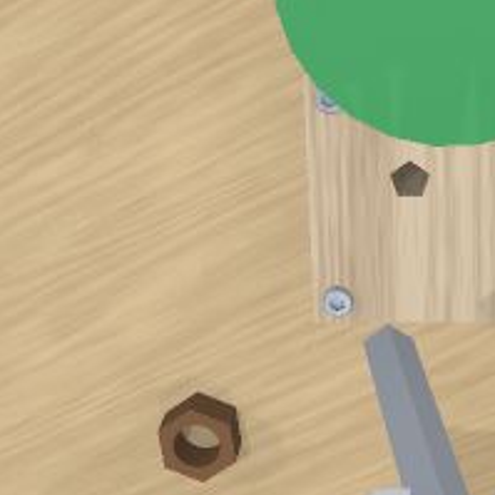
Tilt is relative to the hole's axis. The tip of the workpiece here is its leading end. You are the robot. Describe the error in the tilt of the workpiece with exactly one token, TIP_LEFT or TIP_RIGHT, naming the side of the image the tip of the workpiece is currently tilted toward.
TIP_LEFT
